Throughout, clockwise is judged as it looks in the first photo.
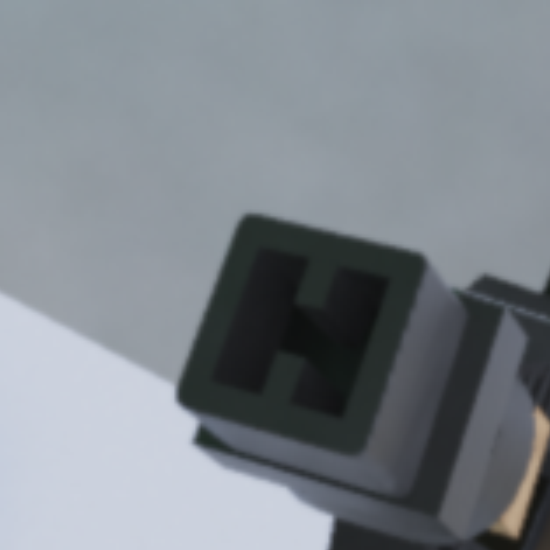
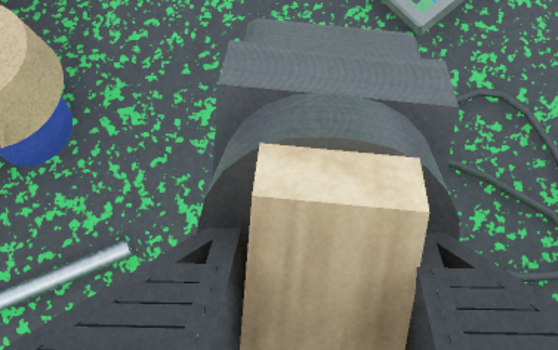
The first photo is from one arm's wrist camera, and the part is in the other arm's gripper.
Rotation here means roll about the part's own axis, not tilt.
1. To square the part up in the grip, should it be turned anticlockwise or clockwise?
clockwise
